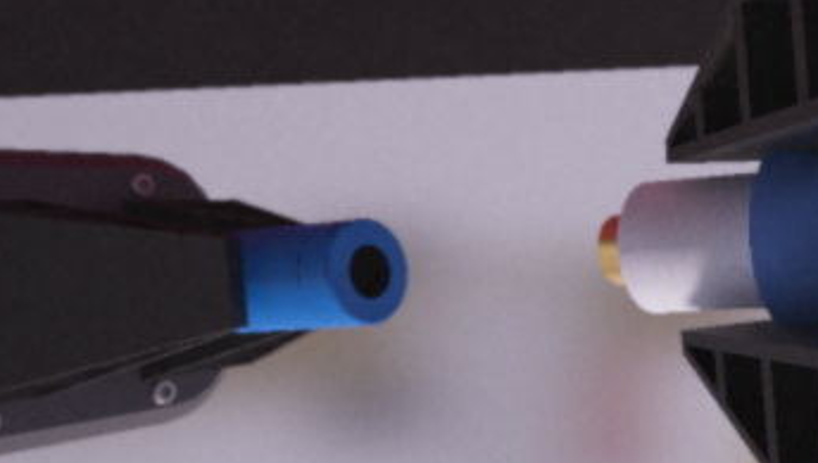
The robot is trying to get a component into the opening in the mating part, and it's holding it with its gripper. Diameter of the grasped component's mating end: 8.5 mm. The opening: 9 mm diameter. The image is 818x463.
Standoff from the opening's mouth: 63 mm
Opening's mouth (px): [370, 271]
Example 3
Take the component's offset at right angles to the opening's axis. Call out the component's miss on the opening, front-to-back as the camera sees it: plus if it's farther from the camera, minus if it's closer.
-24 mm
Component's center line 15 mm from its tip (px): [726, 242]
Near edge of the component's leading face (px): [598, 250]
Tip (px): [617, 249]
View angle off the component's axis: 57 degrees
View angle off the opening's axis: 45 degrees
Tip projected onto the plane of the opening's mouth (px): [243, 278]
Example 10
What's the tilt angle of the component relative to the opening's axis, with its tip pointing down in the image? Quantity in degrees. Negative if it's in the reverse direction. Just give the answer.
-1
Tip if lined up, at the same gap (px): [712, 245]
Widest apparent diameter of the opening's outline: 55 px
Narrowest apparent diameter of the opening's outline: 42 px
